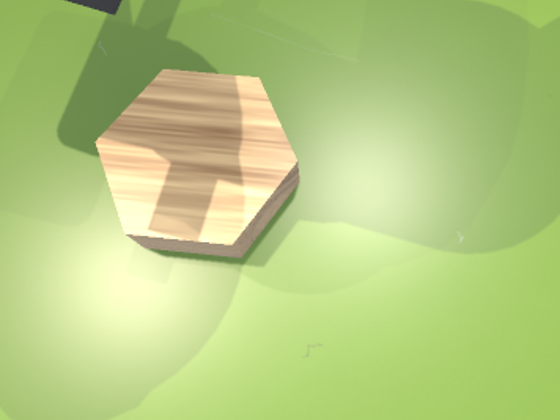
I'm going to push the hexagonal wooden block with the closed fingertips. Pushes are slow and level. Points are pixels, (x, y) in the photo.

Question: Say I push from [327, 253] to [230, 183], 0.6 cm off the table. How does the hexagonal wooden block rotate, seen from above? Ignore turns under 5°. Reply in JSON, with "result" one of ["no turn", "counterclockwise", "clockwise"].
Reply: {"result": "no turn"}
